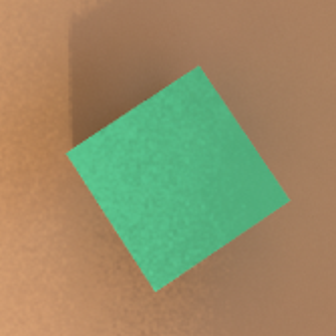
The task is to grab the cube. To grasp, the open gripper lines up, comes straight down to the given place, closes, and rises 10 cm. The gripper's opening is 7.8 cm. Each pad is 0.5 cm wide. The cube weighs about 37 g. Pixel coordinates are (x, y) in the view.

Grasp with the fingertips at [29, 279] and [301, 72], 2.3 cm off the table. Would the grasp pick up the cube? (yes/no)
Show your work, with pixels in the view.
Way in: clear.
The fingers overlap it by 1.1 cm from their tips.
Width at the pads: 3.4 cm
Once gripped, the pads press on it head-on.
Weight: about 37 g
Center of mass: [169, 173], 0.1 cm horizontally from the middle of where it's gripped
The pads can hold that.
Answer: yes
